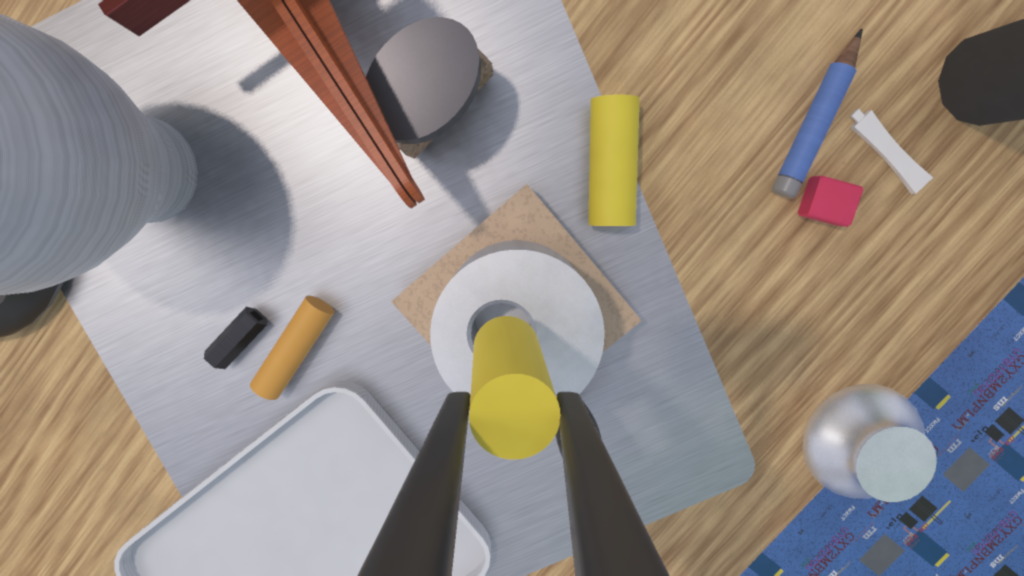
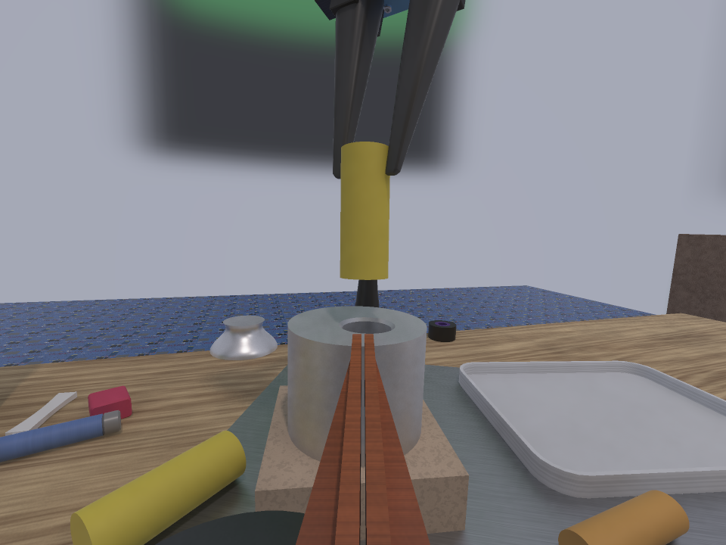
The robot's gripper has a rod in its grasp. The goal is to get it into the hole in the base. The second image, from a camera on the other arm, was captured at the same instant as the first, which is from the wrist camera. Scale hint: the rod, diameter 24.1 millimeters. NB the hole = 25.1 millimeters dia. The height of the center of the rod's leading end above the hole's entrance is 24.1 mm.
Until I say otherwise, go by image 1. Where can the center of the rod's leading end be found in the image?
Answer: (506,347)
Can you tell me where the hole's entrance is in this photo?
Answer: (501,334)
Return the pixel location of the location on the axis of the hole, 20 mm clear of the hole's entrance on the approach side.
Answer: (500,346)
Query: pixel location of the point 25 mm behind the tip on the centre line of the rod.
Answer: (509,370)
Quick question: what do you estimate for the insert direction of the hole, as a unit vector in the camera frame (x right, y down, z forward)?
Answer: [0.00, -0.15, 0.99]
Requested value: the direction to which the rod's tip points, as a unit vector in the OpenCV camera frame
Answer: [-0.05, -0.20, 0.98]
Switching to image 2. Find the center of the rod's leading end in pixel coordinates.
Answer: (364,277)
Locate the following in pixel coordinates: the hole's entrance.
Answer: (367,324)
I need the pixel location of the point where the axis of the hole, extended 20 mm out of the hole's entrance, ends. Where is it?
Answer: (368,286)
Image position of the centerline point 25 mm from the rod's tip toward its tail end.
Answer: (364,227)
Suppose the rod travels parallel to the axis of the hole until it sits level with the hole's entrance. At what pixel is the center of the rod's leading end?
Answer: (362,324)
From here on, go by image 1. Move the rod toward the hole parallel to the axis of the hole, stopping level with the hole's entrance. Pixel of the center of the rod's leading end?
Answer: (507,332)
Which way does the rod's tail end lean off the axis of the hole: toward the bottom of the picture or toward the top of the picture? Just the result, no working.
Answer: down
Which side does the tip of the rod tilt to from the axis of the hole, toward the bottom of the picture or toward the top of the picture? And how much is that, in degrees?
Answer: 3° up
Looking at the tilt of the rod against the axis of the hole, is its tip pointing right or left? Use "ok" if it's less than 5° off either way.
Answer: ok
